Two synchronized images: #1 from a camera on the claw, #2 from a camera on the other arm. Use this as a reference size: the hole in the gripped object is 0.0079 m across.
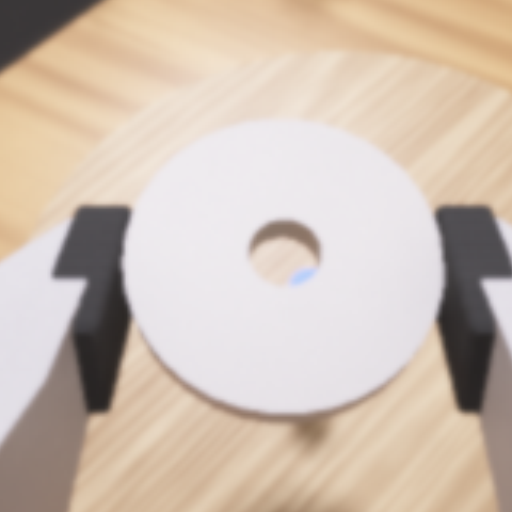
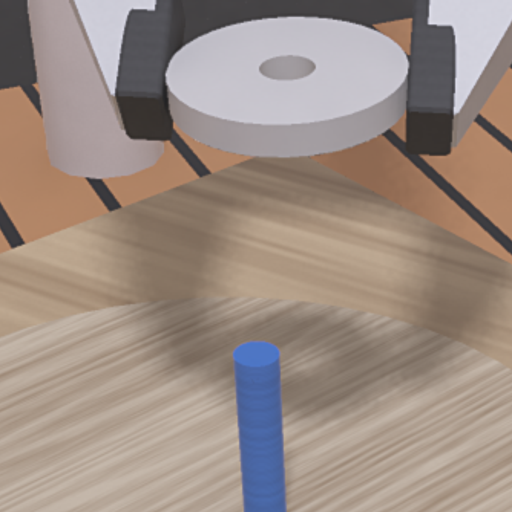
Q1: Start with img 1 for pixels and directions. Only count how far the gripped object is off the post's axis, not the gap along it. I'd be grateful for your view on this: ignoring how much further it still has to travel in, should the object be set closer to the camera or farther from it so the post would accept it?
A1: farther

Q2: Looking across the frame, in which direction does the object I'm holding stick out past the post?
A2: To the left.

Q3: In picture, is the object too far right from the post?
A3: No

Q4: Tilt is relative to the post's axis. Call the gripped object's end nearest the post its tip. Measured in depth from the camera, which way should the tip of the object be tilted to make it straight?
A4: Away from the camera

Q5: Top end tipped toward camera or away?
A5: away
